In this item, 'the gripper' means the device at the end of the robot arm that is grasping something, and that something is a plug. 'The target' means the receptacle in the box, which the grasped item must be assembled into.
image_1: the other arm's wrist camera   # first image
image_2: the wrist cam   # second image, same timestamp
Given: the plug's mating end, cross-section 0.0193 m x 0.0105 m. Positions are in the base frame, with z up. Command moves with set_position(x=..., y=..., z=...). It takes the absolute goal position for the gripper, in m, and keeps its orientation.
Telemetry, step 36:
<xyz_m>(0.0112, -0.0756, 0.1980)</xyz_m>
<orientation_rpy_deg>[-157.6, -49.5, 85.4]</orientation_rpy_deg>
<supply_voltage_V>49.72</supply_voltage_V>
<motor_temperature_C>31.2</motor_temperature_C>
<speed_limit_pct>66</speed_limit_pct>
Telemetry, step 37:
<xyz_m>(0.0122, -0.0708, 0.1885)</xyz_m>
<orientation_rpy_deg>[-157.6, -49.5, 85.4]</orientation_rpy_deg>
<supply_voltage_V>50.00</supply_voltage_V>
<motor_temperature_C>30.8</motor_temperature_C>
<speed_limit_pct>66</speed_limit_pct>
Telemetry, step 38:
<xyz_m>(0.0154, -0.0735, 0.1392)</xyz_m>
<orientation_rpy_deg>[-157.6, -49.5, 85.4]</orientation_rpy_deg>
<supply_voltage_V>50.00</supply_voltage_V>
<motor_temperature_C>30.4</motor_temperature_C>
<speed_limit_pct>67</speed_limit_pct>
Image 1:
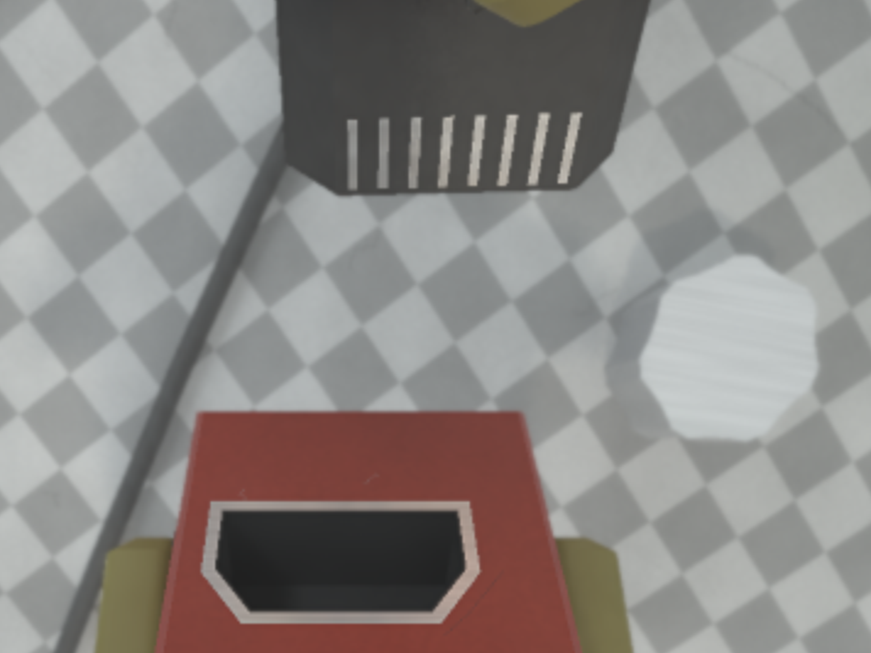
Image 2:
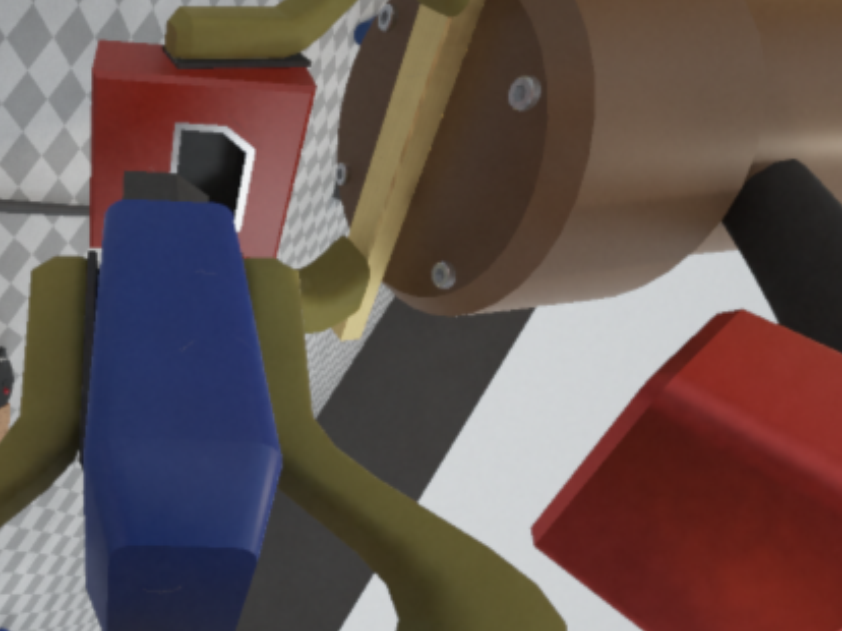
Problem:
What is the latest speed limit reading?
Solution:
67%
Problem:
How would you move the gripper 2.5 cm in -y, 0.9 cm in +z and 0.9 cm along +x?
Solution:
set_position(x=0.0244, y=-0.0985, z=0.1482)
